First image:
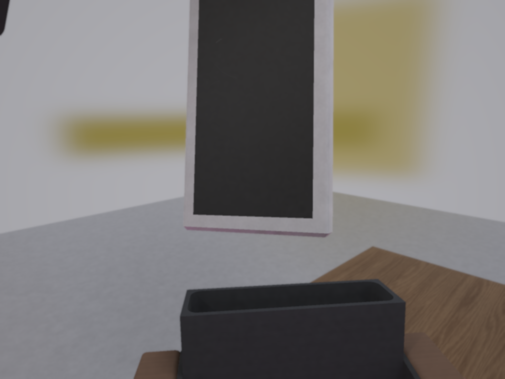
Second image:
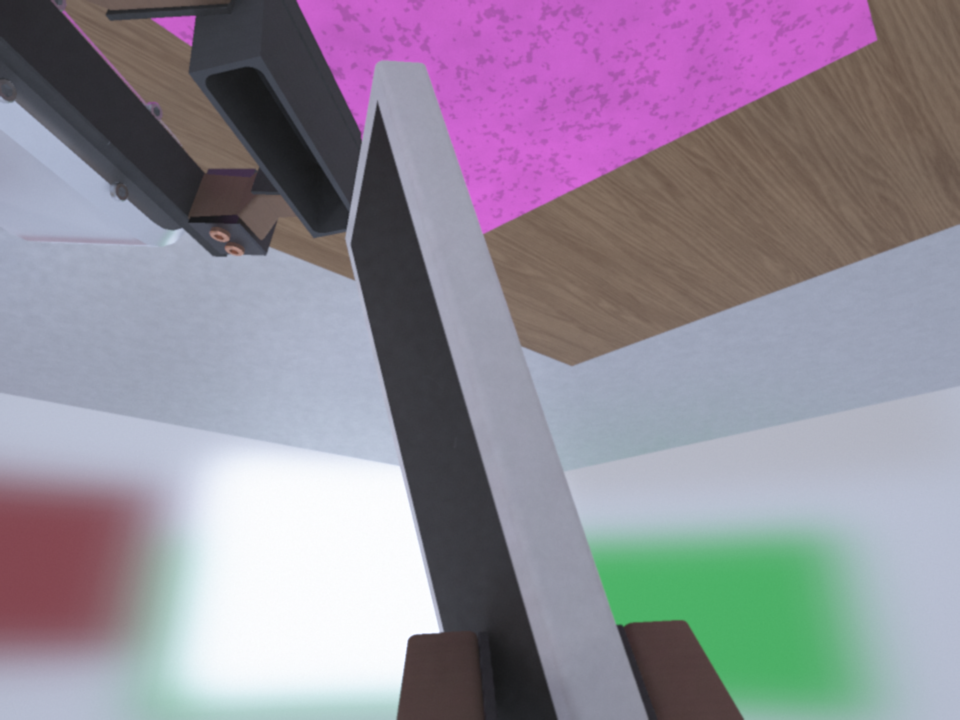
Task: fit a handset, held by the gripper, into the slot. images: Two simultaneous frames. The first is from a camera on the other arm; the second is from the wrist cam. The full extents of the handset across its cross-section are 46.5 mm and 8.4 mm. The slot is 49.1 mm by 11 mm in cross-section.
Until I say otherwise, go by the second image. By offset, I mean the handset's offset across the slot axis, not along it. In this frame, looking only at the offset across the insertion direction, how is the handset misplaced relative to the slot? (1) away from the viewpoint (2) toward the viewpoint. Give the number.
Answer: 2
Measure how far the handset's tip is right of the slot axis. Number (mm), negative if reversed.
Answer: 16.9
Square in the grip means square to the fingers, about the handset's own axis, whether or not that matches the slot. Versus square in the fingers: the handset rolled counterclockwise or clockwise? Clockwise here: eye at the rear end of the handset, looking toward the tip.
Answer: clockwise
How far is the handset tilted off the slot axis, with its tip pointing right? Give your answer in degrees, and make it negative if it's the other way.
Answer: -10
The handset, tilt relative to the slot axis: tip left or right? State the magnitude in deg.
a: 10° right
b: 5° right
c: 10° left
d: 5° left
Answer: c
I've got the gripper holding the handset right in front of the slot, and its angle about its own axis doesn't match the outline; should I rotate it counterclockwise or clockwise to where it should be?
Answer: Rotate it 28° counterclockwise.
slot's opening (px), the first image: (290, 295)
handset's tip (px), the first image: (253, 232)
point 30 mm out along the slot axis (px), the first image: (289, 173)
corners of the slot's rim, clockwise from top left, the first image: (191, 291), (375, 280), (397, 300), (186, 313)
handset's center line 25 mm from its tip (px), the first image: (254, 151)
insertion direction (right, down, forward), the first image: [0.02, 0.99, 0.12]
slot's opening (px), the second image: (292, 164)
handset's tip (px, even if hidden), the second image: (378, 161)
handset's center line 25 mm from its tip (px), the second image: (408, 271)
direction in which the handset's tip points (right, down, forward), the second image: [-0.28, -0.89, 0.36]
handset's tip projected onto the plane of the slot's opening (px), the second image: (376, 119)
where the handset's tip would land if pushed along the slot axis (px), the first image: (254, 266)
